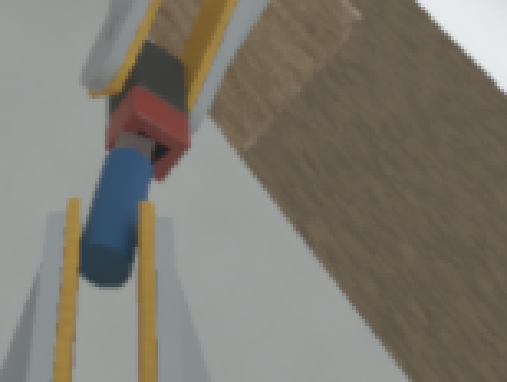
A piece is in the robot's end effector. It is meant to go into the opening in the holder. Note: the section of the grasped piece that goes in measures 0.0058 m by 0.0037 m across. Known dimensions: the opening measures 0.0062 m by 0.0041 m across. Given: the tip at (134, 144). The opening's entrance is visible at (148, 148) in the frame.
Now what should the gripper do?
Swing the piece's tail end 8 deg to the right and 6 deg away from the viewer, pivoting on its tip. Turn it 20 deg clockwise, as seen from its tail end. Move the piece 2.2 mm to the right and 1.2 mm away from the viewer. Then slide it straight in.
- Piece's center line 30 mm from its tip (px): (103, 265)
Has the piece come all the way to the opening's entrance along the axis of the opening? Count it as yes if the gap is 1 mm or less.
Yes
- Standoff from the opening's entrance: 0.7 mm
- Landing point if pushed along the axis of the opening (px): (134, 142)
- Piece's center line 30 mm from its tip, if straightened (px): (134, 287)
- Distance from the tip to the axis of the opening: 2.5 mm
